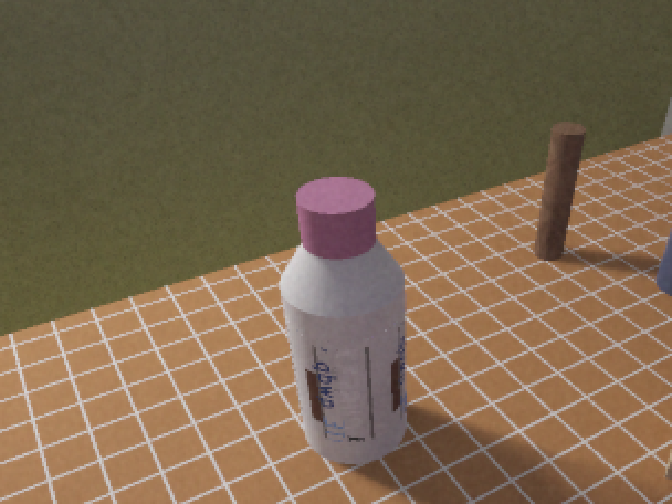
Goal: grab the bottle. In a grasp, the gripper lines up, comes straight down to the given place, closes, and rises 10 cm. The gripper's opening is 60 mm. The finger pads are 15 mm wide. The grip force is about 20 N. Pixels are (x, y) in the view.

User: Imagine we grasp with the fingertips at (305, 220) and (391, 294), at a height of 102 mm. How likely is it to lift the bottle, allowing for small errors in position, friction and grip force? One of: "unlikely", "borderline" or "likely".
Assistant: likely
